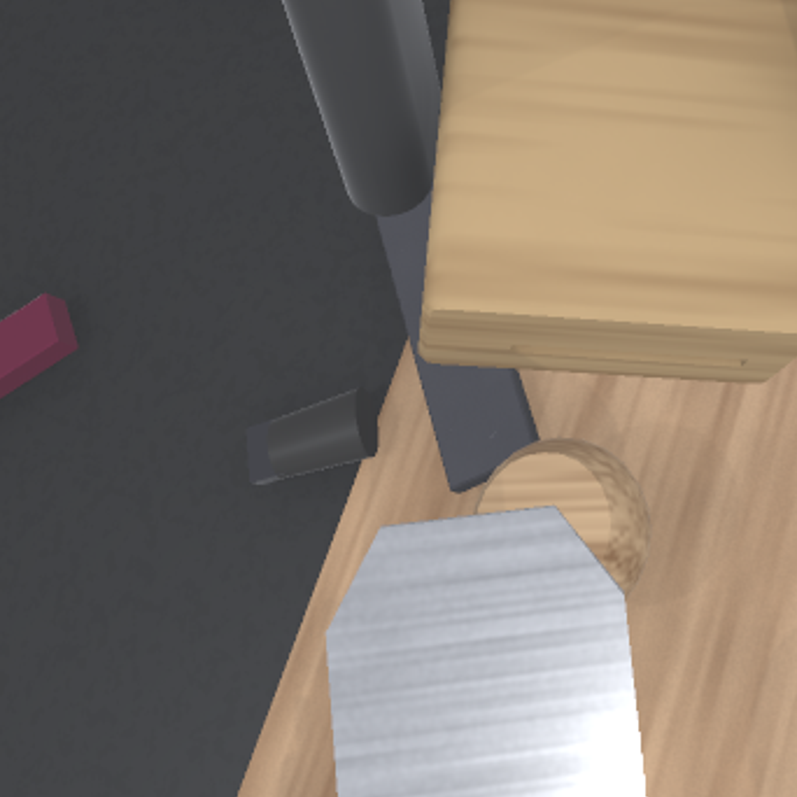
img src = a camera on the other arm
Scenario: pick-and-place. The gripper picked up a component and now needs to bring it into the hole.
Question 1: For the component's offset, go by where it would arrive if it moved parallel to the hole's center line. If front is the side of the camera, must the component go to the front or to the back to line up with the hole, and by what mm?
To the back, 26.4 mm.
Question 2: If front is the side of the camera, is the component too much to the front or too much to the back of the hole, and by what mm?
Too much to the front, 26.4 mm.
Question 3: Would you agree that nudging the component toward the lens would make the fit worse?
Yes
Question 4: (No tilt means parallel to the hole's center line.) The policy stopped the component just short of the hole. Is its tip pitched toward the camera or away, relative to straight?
Its tip is pitched toward the camera.
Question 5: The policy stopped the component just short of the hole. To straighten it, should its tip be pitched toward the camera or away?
Its tip should be pitched away from the camera.
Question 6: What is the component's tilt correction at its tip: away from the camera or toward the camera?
The tip needs 16° away from the camera.
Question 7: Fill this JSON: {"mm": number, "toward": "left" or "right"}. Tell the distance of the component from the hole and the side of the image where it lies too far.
{"mm": 15.3, "toward": "left"}
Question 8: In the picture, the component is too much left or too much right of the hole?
Too much left
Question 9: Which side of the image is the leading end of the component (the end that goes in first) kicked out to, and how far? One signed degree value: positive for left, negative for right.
8°
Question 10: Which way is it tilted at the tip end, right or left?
left
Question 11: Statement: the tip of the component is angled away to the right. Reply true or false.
false
